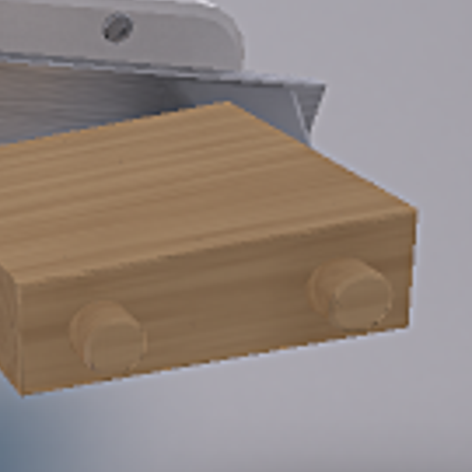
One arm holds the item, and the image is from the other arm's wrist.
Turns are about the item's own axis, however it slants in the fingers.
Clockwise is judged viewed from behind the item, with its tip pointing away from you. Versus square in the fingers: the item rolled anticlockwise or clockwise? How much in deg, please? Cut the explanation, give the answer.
16° clockwise

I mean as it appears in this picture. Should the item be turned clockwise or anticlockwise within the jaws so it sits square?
clockwise

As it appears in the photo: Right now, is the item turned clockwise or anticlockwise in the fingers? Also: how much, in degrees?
16° anticlockwise

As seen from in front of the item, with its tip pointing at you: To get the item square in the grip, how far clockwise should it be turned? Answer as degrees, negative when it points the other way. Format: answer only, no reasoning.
16
